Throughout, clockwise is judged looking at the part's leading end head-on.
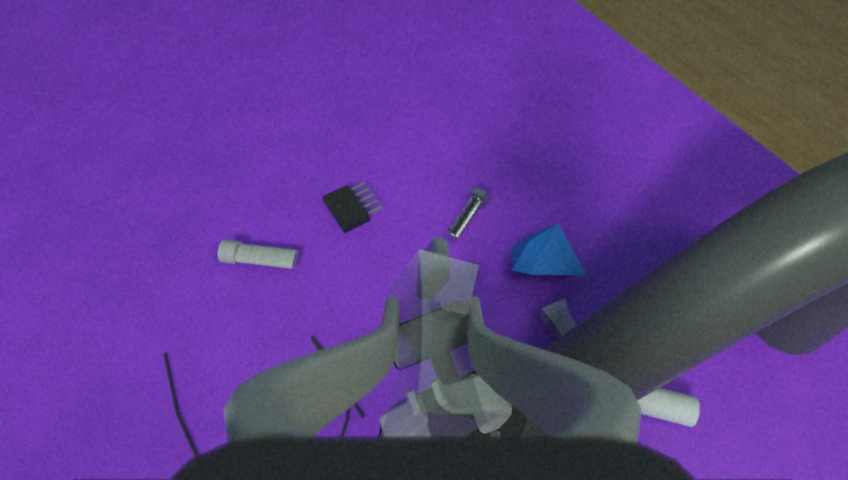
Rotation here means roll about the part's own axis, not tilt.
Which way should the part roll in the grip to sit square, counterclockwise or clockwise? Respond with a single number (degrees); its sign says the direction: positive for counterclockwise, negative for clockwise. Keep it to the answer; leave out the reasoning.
-25
